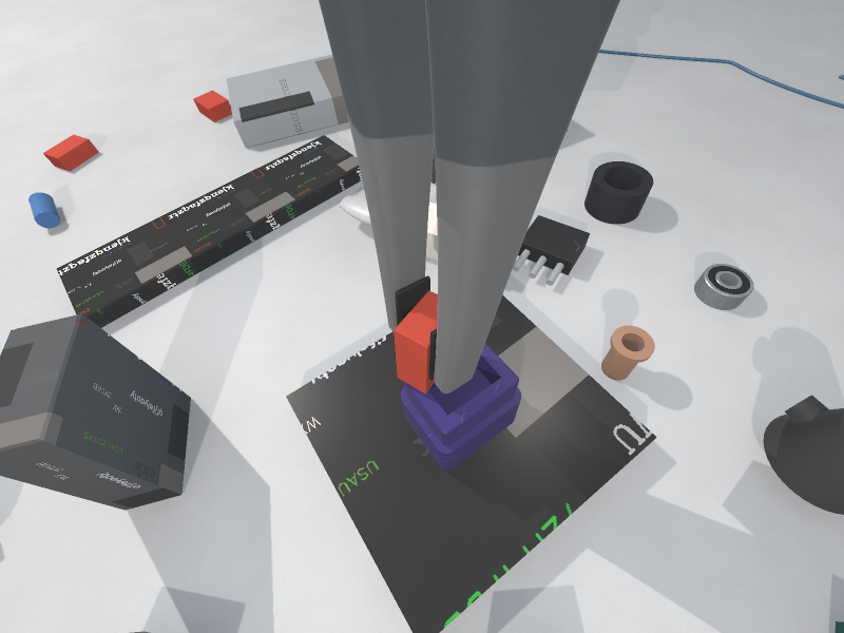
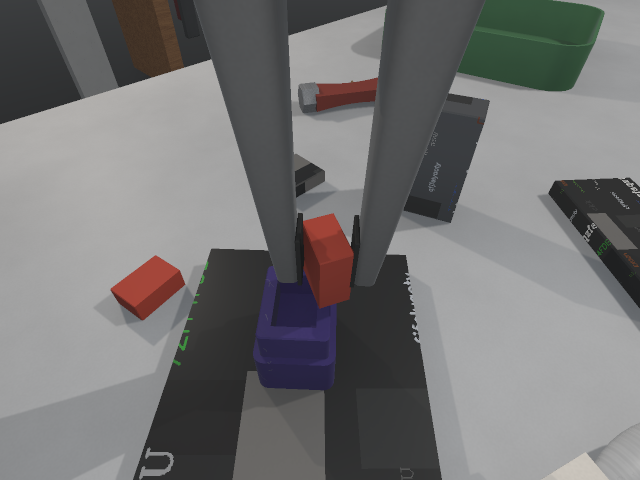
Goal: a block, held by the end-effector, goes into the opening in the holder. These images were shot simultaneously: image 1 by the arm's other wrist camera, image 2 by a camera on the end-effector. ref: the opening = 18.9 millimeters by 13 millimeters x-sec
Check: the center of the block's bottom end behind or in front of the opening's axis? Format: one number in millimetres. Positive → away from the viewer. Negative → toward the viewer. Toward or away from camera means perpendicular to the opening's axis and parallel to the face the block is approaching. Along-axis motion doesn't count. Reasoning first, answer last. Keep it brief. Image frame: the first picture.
The first picture: lower end at (426, 366), opening at (460, 378)
The second picture: lower end at (325, 283), opening at (296, 299)
Let g be the gap along the axis, d the offset away from the first picture's camera, and s the offset to the right in the first picture
s ≈ -9.5 mm
In the first picture it looks 3.1 mm out along the axis: 0.44 g + 0.89 d + 0.08 s = 3.1
In the second picture it looks 4.2 mm out along the axis: 0.59 g - 0.54 d - 0.6 s = 4.2
Solving: g = 1.0 mm, d = 3.9 mm
Final answer: +3.9
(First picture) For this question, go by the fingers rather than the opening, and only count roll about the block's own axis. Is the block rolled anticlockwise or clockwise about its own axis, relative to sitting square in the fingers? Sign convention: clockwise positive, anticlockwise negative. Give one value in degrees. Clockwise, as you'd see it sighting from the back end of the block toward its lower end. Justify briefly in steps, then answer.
Across its lower end, its midline runs from (412, 358) to (440, 374)
Square in the fingers, that would run from (417, 355) to (436, 378)
So it's rolled about 22° anticlockwise
Final answer: -22
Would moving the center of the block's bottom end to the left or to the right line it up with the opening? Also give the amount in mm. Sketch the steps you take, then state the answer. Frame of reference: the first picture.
Lower end at (426, 366), opening at (460, 378)
Gap along the axis ≈ 1.0 mm
Pushed straight in, it lands at (426, 368)
Its miss has a component of 33.4 px to the left
Scale that way ≈ 3.5 px/mm
Offset = 33.4 / 3.5 = 9.5 mm
Final answer: 9.5 mm right
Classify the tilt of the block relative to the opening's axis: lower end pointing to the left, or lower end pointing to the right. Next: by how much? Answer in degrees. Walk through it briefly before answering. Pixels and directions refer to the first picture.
Lower end at (426, 366)
20 mm back along its center line: (427, 323)
If it were straight, that would be at (421, 327)
The difference has a component of 6.3 px to the right
At about 4.03 px/mm, that's 6.3 / 4.03 = 1.6 mm
Its back end leans asin(1.6 / 20) = 5° that way, so its lower end points to the left
Final answer: 5 degrees left
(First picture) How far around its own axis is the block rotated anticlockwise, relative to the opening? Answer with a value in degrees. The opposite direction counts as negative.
+22
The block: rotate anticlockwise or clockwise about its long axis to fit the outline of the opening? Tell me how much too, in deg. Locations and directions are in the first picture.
22 degrees clockwise
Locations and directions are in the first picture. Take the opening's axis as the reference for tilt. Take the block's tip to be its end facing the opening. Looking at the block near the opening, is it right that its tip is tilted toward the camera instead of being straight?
Yes
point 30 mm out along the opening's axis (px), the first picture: (462, 318)
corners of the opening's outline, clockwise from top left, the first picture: (420, 380), (472, 345), (501, 377), (447, 415)
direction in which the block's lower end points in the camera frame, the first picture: [-0.01, 0.63, 0.78]
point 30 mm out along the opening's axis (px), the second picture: (291, 226)
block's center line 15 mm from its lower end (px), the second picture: (326, 254)
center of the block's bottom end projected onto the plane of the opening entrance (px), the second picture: (325, 285)
